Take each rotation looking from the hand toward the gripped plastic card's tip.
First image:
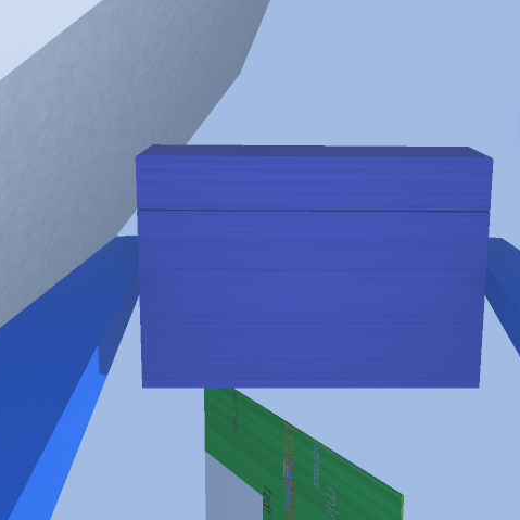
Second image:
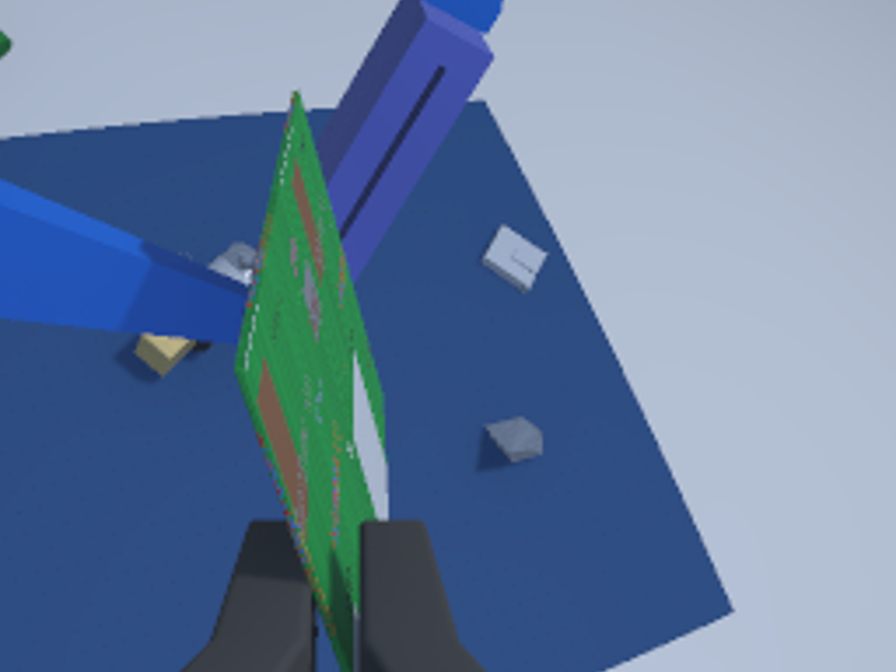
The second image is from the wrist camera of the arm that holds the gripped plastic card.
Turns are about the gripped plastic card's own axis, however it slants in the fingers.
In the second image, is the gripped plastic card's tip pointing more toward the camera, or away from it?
away

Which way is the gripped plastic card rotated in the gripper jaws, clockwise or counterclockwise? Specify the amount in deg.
counterclockwise, 14°

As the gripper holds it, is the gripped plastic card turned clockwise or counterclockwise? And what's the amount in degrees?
counterclockwise, 14°
